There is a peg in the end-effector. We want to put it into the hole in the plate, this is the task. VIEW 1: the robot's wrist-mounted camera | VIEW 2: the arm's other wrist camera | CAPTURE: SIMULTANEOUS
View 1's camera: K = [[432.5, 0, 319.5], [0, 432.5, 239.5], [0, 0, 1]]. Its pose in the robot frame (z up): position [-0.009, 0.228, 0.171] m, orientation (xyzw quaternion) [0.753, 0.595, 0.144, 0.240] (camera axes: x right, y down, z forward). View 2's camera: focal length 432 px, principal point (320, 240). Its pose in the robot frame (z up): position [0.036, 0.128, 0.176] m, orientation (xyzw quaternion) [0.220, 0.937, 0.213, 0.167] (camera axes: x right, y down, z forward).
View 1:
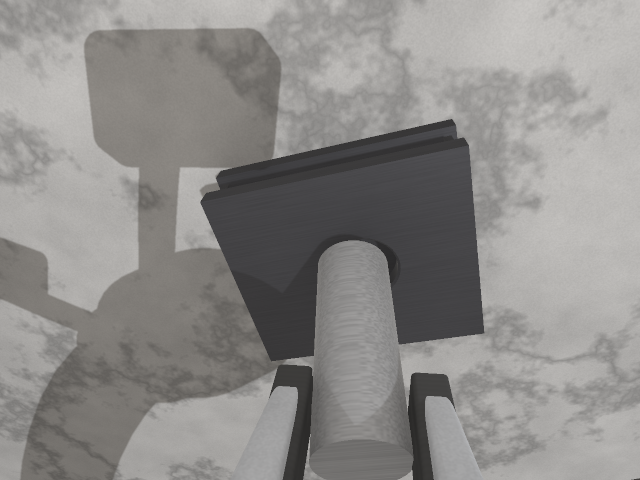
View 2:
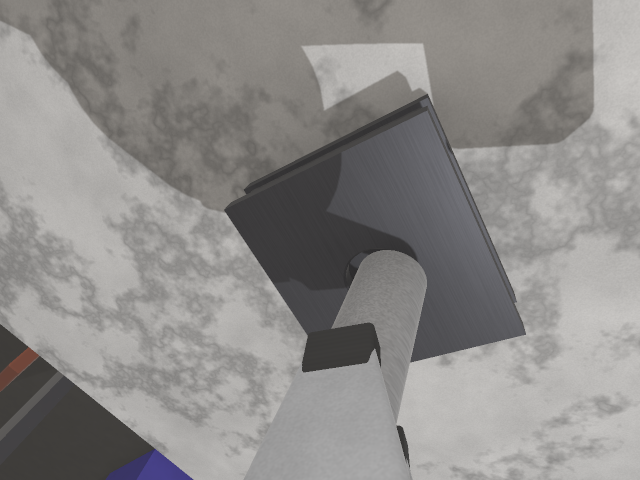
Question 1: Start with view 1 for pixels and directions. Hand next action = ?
Swing the peg's back end 7° towards the camera, pivoting on its leading end. Shift the peg 4.1 mm right and 6.5 mm away from the camera. Then guide it straight in.

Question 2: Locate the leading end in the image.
(352, 267)

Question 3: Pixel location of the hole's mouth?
(363, 269)

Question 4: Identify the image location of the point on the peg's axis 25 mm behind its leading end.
(354, 318)

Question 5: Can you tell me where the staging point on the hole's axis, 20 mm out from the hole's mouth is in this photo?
(364, 302)

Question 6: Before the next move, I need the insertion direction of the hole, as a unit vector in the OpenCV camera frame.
[0.07, -0.53, 0.84]

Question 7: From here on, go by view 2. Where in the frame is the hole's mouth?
(379, 280)

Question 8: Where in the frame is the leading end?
(391, 279)

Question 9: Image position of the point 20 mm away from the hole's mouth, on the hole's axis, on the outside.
(374, 310)

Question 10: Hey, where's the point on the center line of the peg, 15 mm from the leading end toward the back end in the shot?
(383, 304)

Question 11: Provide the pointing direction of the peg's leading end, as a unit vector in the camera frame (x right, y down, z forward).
[0.33, -0.52, 0.79]

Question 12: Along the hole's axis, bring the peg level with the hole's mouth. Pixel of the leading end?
(393, 269)

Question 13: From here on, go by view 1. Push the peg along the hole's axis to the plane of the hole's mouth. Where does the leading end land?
(352, 256)
